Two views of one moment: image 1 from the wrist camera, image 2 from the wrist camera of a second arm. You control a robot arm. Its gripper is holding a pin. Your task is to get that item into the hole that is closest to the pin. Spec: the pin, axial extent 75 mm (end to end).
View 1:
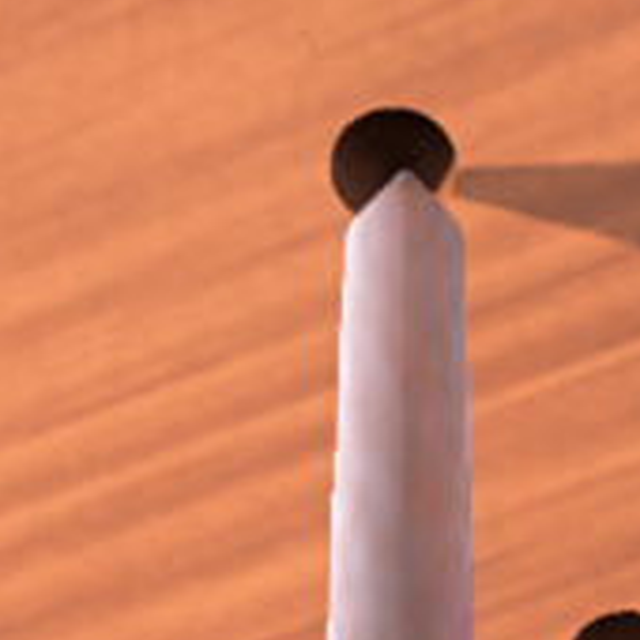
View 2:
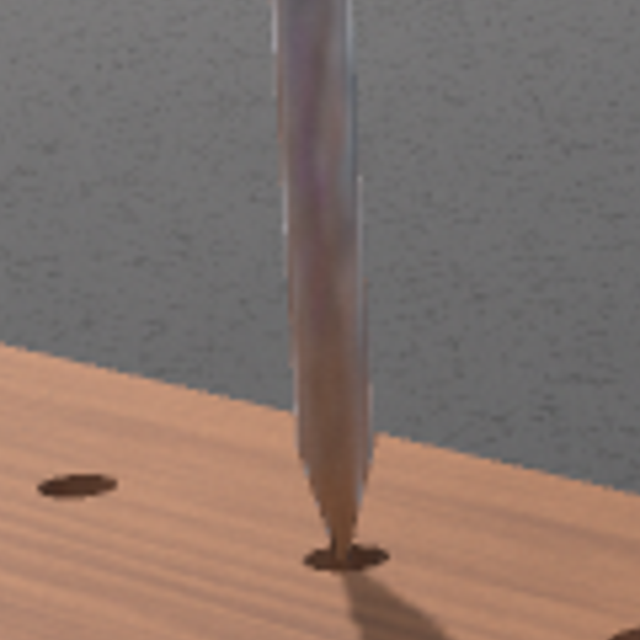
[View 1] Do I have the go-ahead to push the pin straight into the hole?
Yes. It's lined up and straight, so slide it straight in.
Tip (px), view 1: (405, 178)
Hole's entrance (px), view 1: (394, 167)
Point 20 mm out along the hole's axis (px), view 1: (381, 414)
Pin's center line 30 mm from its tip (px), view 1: (401, 580)
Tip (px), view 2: (342, 559)
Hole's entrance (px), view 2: (345, 558)
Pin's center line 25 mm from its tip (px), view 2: (316, 98)
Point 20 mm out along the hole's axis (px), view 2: (324, 192)
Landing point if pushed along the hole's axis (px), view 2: (342, 561)
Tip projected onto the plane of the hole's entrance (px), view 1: (406, 176)
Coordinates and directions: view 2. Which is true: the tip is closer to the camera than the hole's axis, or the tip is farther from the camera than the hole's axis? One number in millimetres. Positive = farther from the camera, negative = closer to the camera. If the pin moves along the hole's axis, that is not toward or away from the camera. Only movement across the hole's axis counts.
-0.5
